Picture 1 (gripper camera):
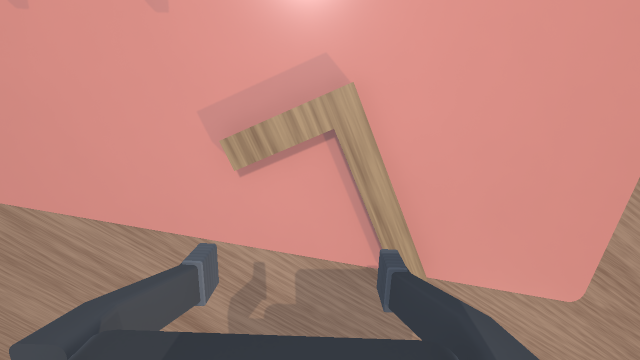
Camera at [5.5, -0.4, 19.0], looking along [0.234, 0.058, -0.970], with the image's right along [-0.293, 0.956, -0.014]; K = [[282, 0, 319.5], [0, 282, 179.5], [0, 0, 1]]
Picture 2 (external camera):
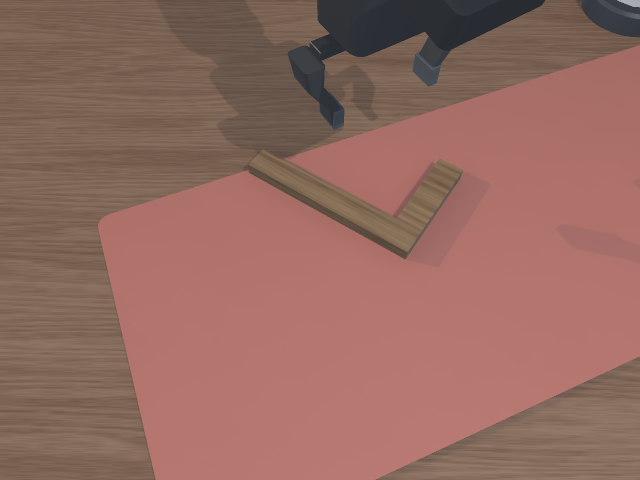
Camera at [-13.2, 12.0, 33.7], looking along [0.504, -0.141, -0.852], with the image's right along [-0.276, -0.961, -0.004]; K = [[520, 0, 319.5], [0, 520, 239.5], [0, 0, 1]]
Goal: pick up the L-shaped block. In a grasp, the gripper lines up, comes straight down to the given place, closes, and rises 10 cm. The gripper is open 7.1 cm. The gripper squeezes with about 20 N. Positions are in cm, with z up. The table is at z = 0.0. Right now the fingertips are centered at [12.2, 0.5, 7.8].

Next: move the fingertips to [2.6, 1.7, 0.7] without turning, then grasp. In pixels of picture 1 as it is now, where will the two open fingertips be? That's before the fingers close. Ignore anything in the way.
[312, 72] and [428, 76]

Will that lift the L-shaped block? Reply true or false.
false

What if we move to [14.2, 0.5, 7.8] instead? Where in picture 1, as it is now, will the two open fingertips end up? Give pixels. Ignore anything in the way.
[209, 300] and [363, 306]

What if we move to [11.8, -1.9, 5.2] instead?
[193, 217] and [327, 221]
